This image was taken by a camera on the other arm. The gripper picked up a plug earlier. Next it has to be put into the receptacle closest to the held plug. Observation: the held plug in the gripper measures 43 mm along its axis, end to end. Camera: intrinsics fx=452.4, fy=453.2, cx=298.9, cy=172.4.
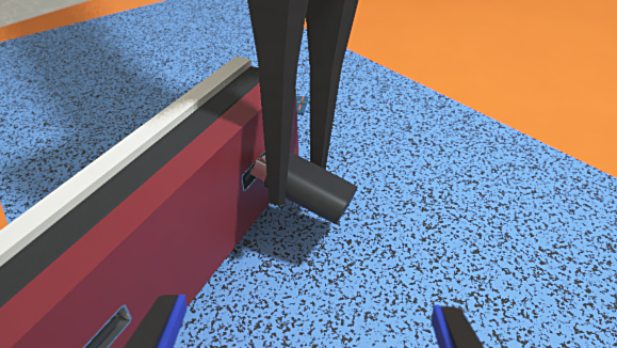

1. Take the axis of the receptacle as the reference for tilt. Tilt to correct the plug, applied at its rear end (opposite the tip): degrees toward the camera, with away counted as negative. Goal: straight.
12°

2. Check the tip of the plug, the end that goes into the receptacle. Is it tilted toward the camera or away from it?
Toward the camera

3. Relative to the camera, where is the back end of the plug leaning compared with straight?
Away from the camera

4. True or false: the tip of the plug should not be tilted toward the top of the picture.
True

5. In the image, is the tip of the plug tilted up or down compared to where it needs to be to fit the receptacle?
up

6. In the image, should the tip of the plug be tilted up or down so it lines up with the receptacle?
down

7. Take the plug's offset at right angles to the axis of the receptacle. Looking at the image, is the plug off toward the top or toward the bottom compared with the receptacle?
It's off toward the top of the image.

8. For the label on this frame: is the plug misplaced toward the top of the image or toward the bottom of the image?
Top
